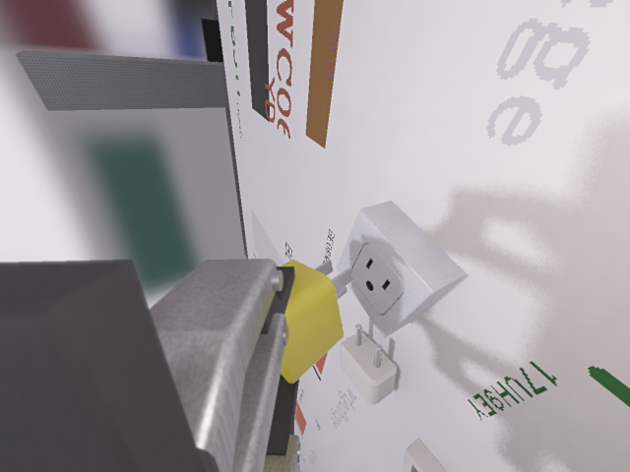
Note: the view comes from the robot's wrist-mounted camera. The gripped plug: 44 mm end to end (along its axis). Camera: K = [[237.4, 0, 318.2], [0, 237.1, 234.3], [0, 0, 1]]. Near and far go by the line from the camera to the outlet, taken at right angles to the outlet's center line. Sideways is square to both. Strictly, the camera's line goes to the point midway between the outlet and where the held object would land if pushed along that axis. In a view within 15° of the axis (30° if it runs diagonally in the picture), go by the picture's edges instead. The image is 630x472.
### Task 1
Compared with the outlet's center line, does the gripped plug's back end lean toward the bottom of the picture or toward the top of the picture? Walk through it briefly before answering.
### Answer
Tip at [342, 277]
30 mm back along its center line: [292, 314]
If it were straight, that would be at [284, 302]
The difference has a component of 14.8 px toward the bottom of the picture
At about 2.48 px/mm, that's 14.8 / 2.48 = 6.0 mm
Its back end leans asin(6.0 / 30) = 12° that way, so its tip points toward the top of the picture
Answer: down
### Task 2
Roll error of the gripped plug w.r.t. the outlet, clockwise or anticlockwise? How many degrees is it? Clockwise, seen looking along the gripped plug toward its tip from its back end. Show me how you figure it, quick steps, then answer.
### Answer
Across its tip, its midline runs from [339, 263] to [344, 291]
Matched to the outlet, that would run from [346, 268] to [338, 286]
So it's rolled about 30° anticlockwise
Answer: anticlockwise, 30°
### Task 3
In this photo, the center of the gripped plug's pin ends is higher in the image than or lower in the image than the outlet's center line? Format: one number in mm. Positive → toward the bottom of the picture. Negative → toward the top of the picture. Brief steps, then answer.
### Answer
Tip at [342, 277], outlet at [373, 279]
Gap along the axis ≈ 14.1 mm
Pushed straight in, it lands at [365, 268]
Its miss has a component of 13.7 px toward the top of the picture
Scale that way ≈ 2.07 px/mm
Offset = 13.7 / 2.07 = 6.6 mm
Answer: -6.6
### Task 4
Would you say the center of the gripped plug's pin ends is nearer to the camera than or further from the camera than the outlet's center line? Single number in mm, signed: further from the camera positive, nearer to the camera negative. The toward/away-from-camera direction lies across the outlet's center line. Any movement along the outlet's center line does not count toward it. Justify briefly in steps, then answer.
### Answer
Tip at [342, 277], outlet at [373, 279]
Gap along the axis ≈ 14.1 mm
Pushed straight in, it lands at [365, 268]
Its miss has a component of 2.9 px further from the camera
Scale that way ≈ 1.15 px/mm
Offset = 2.9 / 1.15 = 2.5 mm
Answer: 2.5
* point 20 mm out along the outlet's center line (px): [340, 294]
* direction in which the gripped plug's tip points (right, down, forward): [0.74, -0.41, 0.54]
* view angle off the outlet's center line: 55°
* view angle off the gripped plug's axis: 58°
